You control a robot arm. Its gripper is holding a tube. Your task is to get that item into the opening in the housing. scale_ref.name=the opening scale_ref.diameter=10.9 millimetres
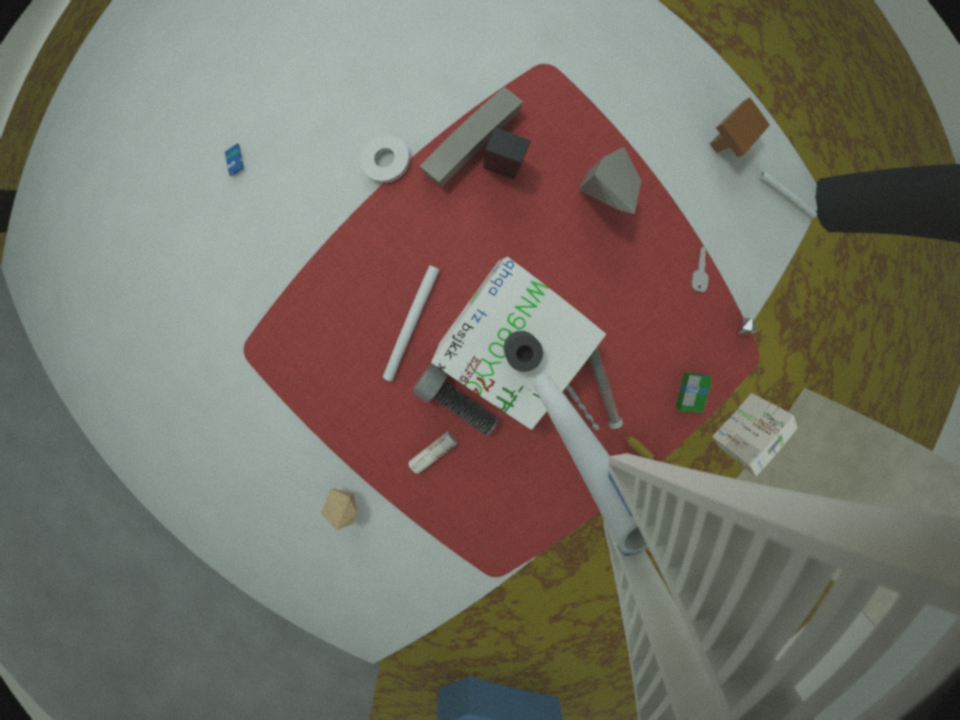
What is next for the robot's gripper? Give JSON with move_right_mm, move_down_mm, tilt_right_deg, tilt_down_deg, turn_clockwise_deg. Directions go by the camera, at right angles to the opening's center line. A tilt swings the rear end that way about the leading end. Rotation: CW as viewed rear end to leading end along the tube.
{"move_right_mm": 0.7, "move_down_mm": 0.2, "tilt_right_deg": 0, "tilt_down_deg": 0, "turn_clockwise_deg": 0}

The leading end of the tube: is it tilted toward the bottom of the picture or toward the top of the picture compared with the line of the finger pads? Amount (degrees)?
down, 0.3°
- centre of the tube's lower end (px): (543, 383)
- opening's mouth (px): (524, 353)
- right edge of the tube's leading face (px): (552, 383)
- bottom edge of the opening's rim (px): (524, 362)
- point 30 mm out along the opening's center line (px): (533, 366)
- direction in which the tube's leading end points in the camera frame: [-0.03, -0.23, 0.97]
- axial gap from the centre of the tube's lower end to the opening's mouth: 60.9 mm
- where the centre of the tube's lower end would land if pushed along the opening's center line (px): (523, 353)
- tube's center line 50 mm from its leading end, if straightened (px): (572, 430)
